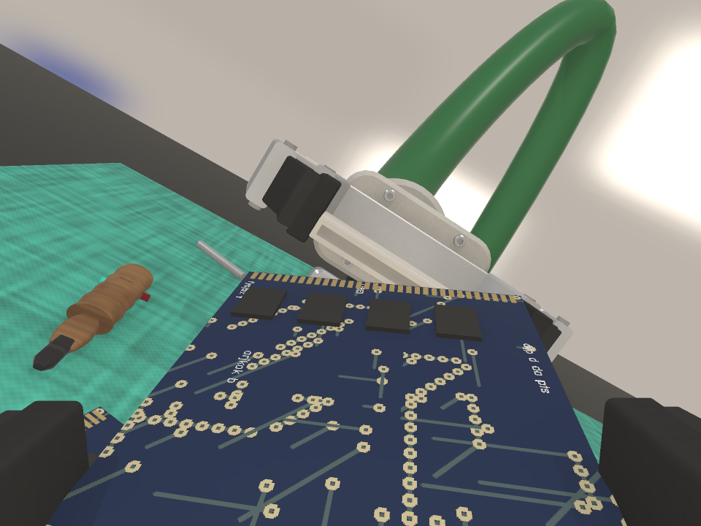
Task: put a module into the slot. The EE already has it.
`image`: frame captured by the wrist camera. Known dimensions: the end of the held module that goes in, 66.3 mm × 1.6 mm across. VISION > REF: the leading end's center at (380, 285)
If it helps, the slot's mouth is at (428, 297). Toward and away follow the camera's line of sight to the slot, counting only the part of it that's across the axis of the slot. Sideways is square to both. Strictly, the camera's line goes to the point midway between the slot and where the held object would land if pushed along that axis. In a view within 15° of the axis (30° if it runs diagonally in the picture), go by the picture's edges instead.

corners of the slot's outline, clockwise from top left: (322, 224), (535, 358), (528, 367), (315, 234)
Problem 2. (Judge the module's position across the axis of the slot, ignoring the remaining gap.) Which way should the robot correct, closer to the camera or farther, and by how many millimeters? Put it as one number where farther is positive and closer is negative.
+10.3 mm
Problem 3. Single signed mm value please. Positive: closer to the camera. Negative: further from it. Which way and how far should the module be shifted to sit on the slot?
-10.3
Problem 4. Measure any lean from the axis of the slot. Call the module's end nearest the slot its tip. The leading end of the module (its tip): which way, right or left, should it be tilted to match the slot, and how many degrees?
Left, 12.6°
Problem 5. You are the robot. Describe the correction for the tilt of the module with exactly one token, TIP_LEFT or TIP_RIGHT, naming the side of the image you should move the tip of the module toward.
TIP_LEFT
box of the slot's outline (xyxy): [315, 224, 535, 367]
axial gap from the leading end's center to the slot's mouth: 7.2 mm
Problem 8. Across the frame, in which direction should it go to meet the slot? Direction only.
right
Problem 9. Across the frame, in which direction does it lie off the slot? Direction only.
left
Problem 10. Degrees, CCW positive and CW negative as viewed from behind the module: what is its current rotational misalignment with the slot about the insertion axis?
29.6°
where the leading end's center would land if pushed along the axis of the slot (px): (378, 279)
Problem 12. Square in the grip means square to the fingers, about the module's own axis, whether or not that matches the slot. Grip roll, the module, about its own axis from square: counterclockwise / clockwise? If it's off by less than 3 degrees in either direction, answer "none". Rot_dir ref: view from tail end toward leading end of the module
none
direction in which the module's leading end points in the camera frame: [0.13, -0.39, 0.91]
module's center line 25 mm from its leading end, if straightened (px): (389, 317)
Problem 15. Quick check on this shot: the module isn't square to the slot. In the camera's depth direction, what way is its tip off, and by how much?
Toward the camera, 8.3°
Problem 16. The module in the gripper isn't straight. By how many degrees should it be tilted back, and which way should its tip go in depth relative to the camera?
8.3°, tip away from the camera
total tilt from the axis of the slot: 15.1 degrees
